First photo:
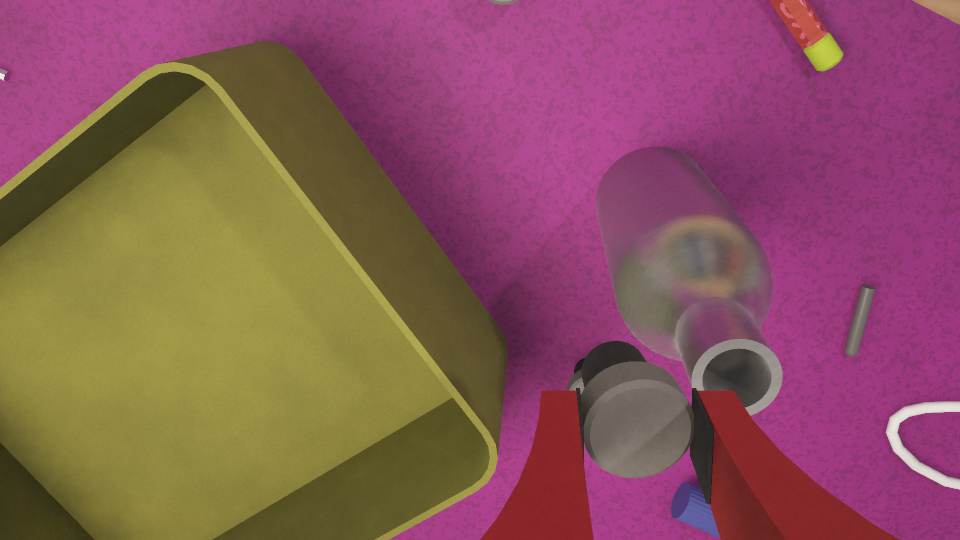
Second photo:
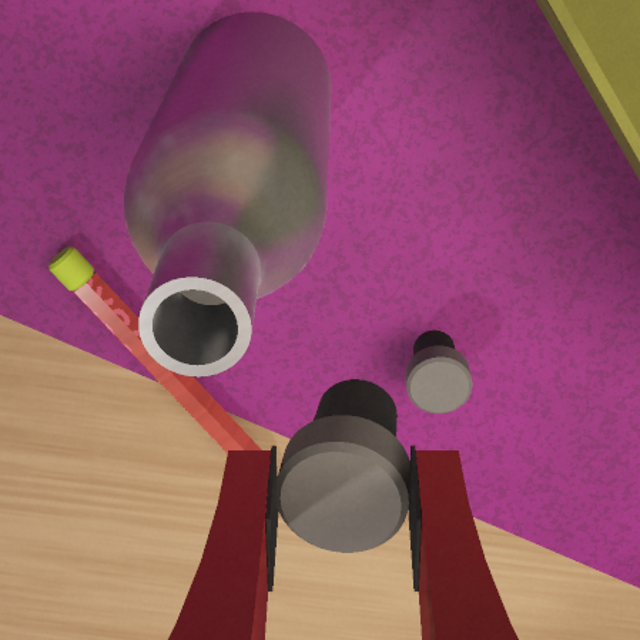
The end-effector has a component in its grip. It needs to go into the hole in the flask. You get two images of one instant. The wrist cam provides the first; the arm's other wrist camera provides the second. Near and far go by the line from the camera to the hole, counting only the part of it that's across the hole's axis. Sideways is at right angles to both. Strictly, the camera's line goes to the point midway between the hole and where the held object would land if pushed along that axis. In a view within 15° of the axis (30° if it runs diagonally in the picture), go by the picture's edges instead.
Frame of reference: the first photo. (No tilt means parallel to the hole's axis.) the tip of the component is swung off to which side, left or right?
left
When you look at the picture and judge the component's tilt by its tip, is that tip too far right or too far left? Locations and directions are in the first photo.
The tip is too far left.
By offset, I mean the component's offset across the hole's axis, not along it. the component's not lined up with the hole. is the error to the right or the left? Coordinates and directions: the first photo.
to the left
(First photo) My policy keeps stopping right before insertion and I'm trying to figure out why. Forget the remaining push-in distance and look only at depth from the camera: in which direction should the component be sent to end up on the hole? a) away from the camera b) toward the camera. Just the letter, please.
a
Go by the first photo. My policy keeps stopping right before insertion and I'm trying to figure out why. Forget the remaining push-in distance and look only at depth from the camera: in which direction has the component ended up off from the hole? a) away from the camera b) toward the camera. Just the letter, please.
b
